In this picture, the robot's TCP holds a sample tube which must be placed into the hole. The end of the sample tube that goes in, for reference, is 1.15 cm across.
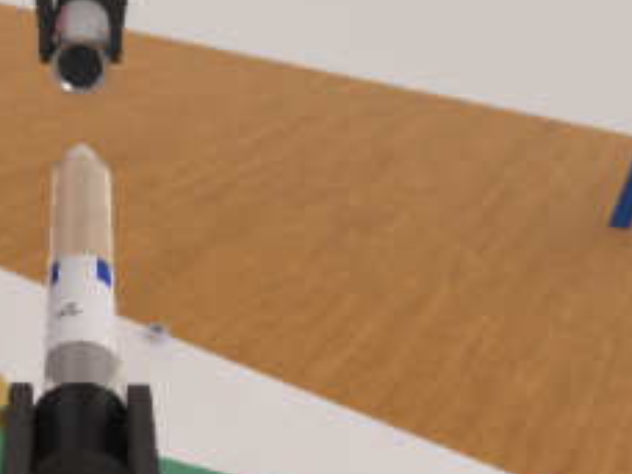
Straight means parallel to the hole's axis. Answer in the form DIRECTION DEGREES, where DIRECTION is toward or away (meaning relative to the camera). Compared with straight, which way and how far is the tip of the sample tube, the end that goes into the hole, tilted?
toward 9
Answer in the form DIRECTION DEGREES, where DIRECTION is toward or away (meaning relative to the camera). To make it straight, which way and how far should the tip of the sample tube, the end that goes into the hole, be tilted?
away 9
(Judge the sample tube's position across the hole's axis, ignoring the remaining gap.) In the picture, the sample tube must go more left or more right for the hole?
More left
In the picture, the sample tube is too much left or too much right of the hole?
Too much right
